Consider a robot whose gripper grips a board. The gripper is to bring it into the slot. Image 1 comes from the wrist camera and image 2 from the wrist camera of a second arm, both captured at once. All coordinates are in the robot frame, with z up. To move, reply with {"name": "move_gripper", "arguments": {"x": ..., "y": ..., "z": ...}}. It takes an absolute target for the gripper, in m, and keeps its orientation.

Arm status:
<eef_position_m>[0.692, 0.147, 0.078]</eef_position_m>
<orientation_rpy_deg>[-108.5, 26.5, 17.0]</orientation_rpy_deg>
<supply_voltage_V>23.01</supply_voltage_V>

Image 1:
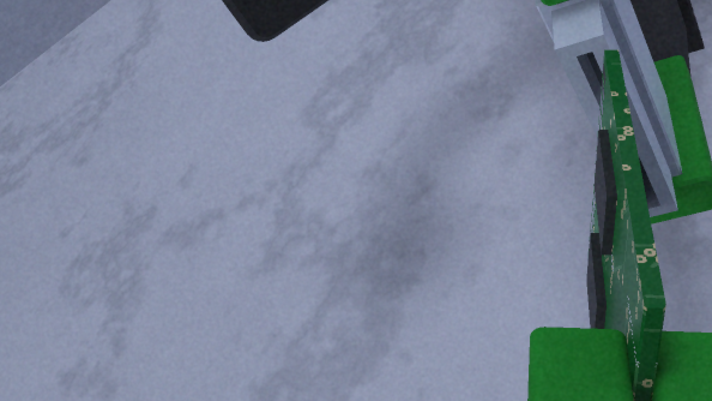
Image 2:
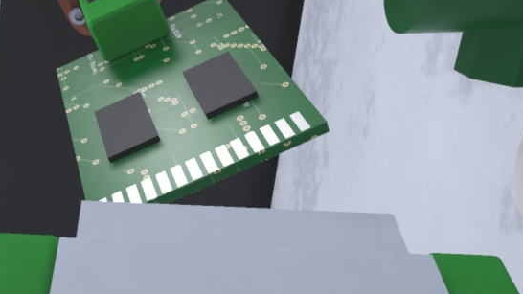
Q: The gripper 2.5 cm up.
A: {"name": "move_gripper", "arguments": {"x": 0.692, "y": 0.147, "z": 0.103}}
